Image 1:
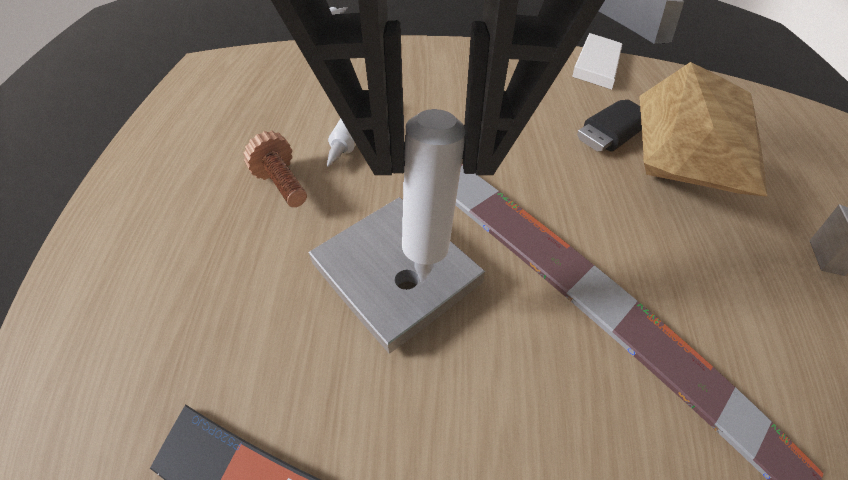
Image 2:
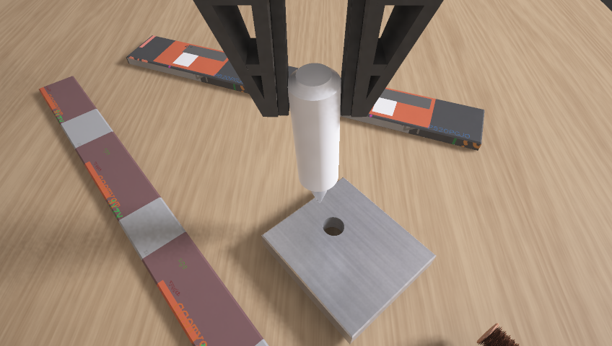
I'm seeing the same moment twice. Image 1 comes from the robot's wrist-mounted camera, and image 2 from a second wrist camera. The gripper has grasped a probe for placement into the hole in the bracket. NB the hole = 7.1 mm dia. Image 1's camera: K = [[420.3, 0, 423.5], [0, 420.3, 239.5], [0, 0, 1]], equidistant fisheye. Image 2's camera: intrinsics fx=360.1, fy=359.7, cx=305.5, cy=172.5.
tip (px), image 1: (422, 282)
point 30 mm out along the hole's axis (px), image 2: (340, 167)

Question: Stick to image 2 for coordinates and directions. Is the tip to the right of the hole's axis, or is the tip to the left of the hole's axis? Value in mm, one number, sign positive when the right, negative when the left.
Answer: -5.1
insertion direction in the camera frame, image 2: [0.00, 0.63, 0.78]
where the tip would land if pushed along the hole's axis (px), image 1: (422, 294)
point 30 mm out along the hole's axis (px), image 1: (402, 208)
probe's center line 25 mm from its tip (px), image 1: (428, 216)

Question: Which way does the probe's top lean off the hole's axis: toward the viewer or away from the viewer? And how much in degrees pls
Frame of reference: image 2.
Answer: 3.4° toward
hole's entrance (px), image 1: (406, 279)

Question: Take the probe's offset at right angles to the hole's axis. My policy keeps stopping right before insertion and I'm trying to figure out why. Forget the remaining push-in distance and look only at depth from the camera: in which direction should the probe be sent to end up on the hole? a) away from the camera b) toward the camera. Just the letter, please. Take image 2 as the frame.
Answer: b
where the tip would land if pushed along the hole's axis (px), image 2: (319, 212)
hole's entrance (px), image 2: (333, 226)

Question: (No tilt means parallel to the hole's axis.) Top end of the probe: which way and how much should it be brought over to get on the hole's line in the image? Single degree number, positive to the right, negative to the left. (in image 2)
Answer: 2.8°

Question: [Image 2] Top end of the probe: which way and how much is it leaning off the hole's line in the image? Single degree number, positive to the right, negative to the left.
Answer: -2.8°
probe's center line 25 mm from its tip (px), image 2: (317, 153)
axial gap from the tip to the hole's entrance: 6.4 mm
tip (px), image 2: (319, 202)

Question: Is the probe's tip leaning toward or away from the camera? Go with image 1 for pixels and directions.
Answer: It's leaning toward the camera.

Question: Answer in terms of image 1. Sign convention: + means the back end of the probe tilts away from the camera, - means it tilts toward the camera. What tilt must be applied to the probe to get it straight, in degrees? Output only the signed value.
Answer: -3.0

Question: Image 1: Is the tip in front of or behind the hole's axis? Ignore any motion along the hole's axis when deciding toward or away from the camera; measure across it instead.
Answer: in front

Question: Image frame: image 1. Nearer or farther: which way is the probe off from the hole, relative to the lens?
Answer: Nearer
